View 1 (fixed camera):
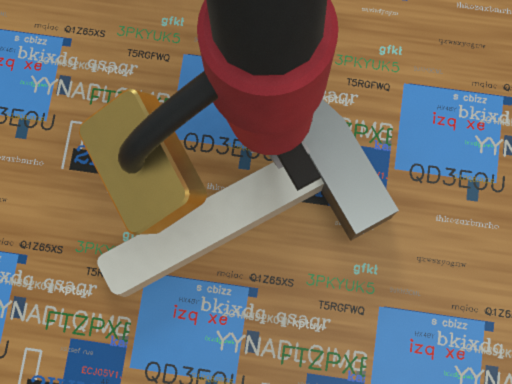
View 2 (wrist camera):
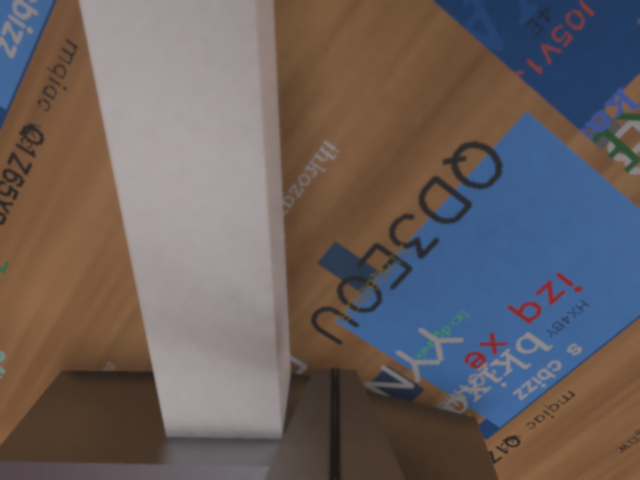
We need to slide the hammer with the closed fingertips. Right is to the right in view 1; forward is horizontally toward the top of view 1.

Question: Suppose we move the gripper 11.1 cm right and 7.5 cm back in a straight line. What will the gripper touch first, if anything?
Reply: The hammer
